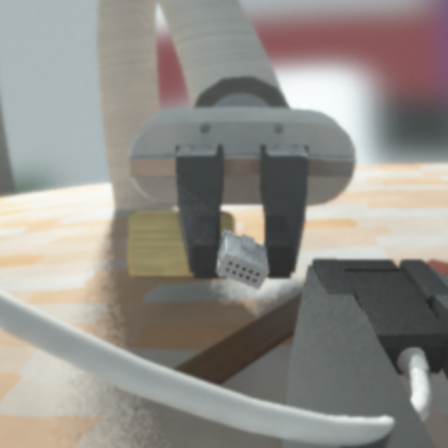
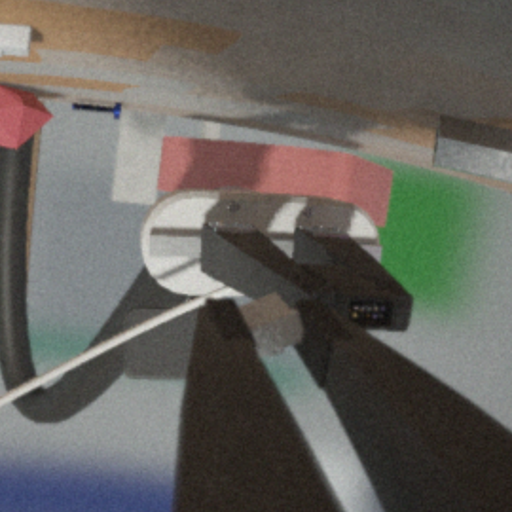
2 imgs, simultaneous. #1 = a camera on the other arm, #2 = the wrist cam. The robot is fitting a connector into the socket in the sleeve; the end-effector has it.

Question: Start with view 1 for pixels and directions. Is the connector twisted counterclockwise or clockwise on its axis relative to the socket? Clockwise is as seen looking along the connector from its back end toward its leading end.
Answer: Counterclockwise
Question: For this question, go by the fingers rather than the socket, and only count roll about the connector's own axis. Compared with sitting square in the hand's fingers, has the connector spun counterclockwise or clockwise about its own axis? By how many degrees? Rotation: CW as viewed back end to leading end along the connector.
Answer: 23.5° counterclockwise
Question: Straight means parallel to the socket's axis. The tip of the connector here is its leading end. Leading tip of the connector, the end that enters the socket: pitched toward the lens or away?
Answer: Away
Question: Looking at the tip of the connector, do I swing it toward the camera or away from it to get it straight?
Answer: Toward
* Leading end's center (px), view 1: (242, 272)
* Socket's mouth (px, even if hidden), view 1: (363, 274)
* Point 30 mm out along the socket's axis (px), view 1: (342, 239)
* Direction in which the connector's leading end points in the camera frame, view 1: [0.00, 0.45, -0.89]
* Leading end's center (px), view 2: (254, 312)
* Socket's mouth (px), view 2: (371, 313)
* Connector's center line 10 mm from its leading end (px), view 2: (264, 327)
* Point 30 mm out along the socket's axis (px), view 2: (427, 353)
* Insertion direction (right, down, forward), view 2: [-0.02, -0.30, 0.95]
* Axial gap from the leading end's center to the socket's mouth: 2 mm
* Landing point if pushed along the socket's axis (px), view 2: (253, 310)
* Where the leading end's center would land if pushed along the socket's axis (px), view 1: (242, 274)
